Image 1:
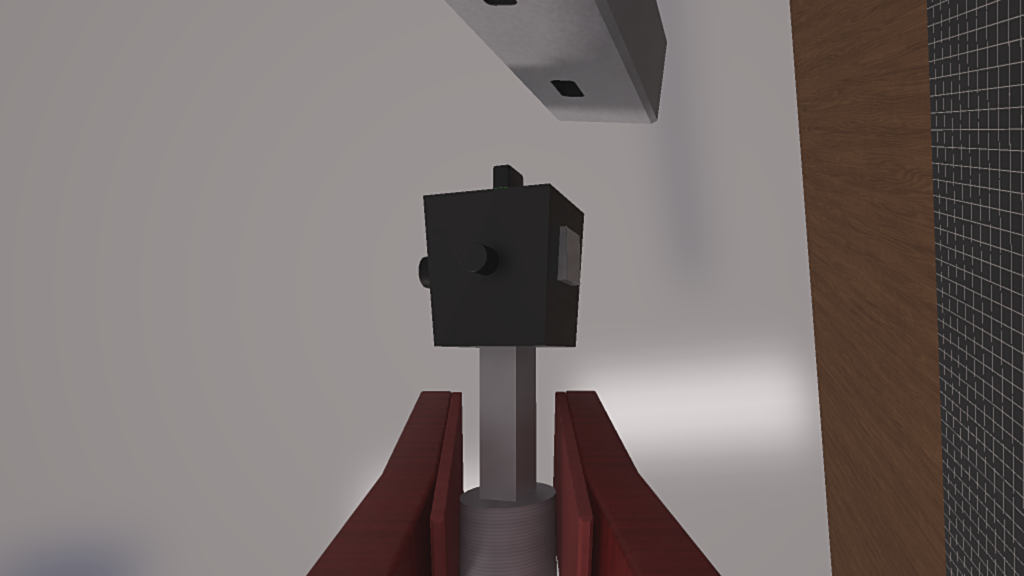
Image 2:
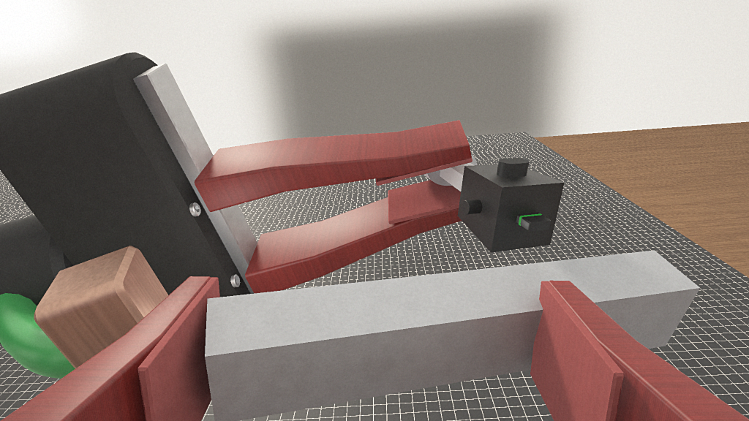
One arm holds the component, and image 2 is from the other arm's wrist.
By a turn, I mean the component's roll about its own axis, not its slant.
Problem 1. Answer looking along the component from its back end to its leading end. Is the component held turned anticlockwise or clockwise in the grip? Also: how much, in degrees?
21° anticlockwise
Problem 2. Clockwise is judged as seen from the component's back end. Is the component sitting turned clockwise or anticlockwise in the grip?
anticlockwise
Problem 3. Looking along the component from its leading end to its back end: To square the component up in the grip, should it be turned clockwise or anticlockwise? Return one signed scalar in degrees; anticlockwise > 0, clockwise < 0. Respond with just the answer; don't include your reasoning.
21
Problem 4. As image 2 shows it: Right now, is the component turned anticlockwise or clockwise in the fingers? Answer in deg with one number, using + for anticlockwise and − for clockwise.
-21
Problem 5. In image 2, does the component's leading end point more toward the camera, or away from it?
toward
